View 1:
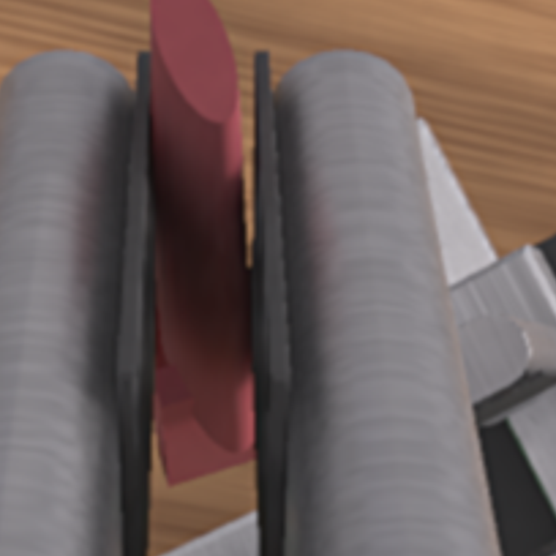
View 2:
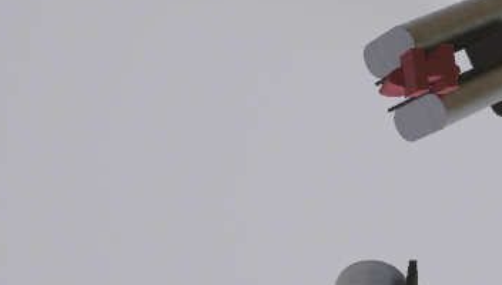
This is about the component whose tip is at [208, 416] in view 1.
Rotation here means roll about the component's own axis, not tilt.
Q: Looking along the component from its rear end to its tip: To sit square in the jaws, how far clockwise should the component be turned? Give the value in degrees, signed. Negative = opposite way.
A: 18
